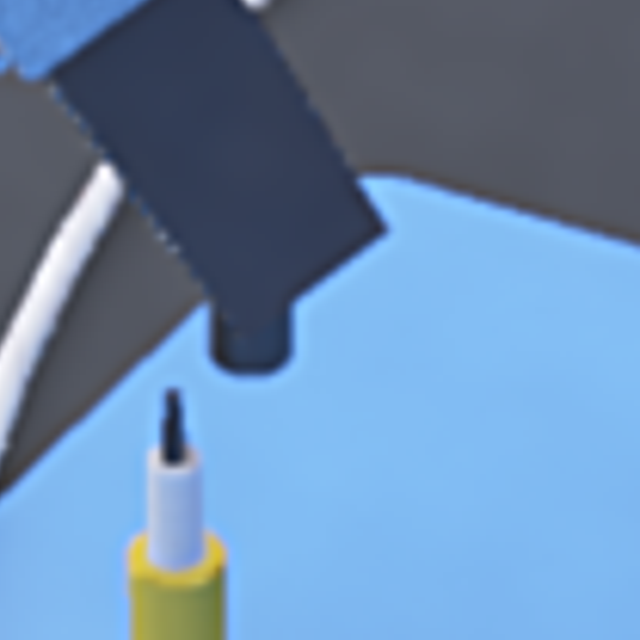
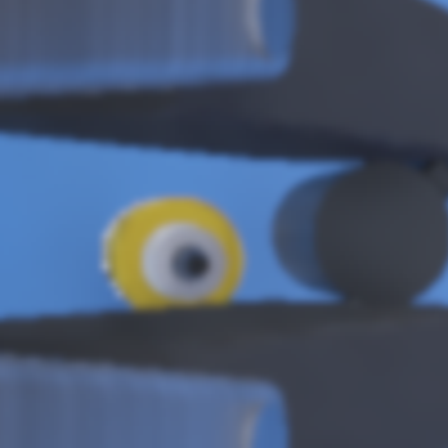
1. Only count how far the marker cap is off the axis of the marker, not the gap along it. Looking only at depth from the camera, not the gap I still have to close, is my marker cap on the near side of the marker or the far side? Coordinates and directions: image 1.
It's on the far side.
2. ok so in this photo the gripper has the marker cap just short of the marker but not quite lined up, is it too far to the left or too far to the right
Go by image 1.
too far to the right
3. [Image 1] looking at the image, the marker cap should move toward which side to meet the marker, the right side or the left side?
the left side
